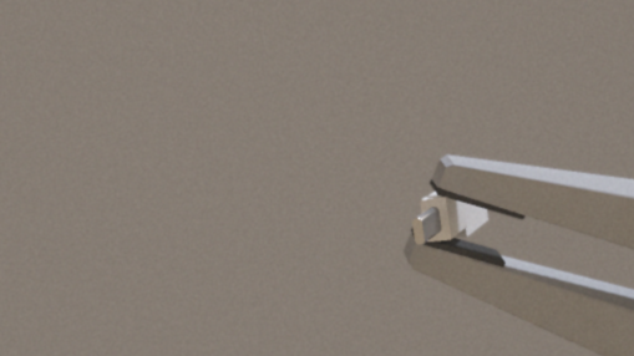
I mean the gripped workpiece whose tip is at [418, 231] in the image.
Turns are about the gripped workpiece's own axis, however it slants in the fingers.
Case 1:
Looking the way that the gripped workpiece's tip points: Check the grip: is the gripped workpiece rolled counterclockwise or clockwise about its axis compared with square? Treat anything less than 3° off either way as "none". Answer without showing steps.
clockwise
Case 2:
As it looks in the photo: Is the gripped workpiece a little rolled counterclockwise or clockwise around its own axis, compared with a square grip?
counterclockwise
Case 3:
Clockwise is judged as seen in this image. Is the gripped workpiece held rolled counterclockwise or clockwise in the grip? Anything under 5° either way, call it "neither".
counterclockwise
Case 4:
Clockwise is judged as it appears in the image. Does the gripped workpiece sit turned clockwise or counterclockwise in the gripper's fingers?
counterclockwise
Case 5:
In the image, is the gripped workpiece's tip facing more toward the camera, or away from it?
toward
